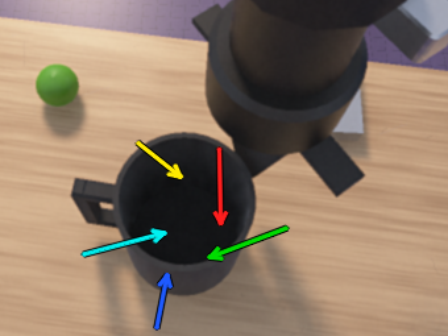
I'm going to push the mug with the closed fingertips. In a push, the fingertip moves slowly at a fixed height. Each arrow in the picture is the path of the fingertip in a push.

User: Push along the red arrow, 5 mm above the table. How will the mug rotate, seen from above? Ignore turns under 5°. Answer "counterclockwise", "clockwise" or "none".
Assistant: clockwise
